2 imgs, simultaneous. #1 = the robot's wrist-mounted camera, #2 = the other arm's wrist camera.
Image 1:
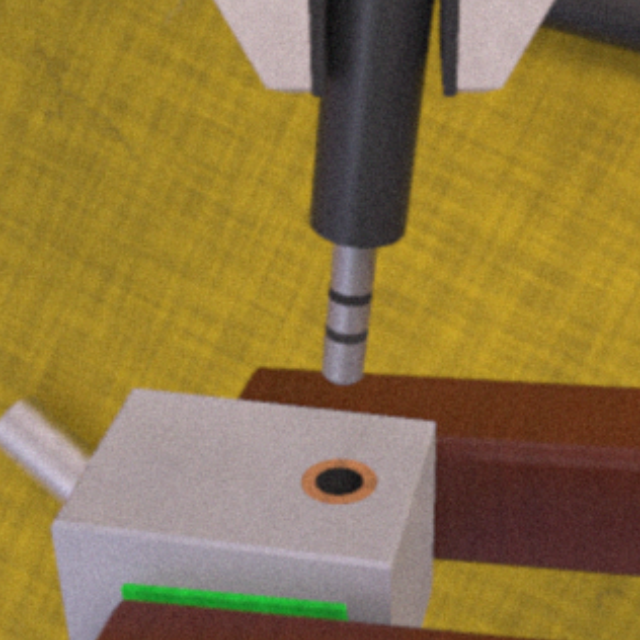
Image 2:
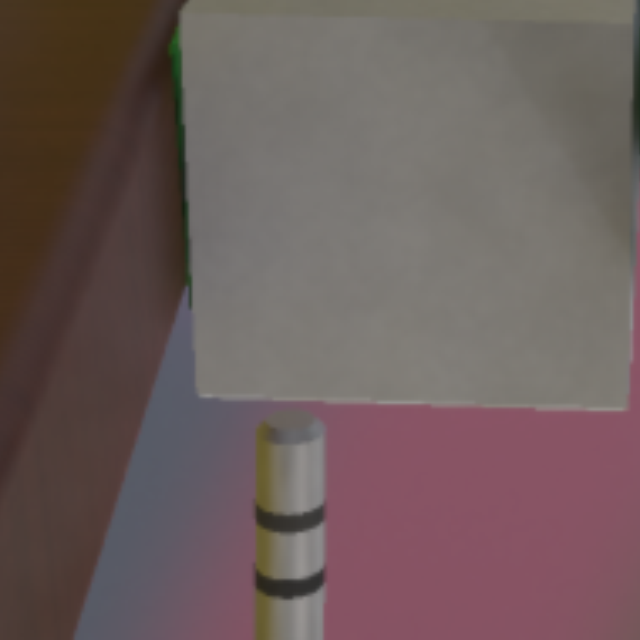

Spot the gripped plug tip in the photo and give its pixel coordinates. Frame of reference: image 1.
(341, 376)

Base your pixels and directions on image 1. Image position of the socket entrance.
(339, 481)

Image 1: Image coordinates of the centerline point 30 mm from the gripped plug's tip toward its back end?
(378, 22)

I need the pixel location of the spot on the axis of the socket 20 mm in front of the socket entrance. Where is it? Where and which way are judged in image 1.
(334, 261)

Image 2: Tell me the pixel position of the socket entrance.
(433, 343)

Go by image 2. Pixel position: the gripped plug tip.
(290, 419)

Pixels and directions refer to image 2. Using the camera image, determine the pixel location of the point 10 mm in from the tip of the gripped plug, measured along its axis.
(289, 604)

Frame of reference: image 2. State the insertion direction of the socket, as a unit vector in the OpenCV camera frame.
[0.01, -0.97, -0.25]

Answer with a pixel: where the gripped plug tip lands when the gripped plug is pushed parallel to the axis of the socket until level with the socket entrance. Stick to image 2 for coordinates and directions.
(287, 325)

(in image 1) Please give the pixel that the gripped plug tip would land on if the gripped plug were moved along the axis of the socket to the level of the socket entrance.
(343, 428)

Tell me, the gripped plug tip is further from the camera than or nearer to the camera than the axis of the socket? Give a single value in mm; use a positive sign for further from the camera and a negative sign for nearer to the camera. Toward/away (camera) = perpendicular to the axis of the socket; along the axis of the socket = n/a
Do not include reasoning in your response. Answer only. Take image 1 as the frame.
7.5

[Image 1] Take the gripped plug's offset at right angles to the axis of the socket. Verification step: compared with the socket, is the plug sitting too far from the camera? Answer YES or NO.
YES

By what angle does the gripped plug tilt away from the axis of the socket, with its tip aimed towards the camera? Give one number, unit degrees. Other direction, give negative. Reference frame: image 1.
0

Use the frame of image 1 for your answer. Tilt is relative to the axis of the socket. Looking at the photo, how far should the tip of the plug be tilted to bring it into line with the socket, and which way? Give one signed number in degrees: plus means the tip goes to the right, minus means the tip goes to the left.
6°

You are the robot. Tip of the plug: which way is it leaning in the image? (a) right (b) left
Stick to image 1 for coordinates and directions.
b

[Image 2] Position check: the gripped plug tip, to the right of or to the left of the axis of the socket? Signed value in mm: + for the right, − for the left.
-7.1

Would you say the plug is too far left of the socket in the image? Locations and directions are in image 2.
Yes
